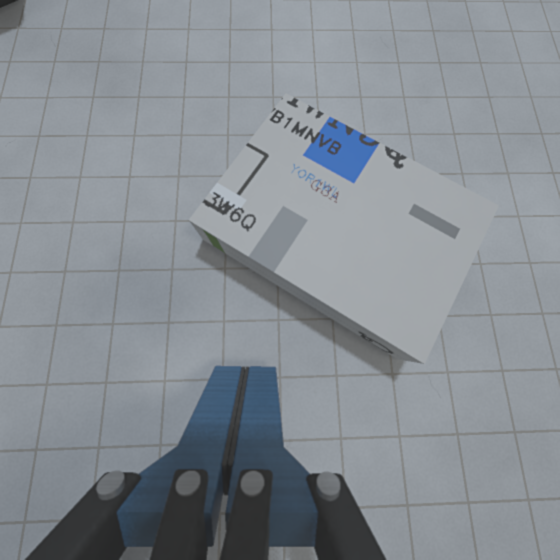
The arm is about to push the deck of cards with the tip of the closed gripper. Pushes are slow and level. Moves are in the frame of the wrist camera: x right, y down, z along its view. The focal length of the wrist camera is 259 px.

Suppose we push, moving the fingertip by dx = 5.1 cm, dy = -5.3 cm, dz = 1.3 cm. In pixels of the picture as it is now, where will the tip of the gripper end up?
(373, 236)

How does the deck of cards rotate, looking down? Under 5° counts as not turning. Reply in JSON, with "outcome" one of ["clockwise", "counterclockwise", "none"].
{"outcome": "counterclockwise"}
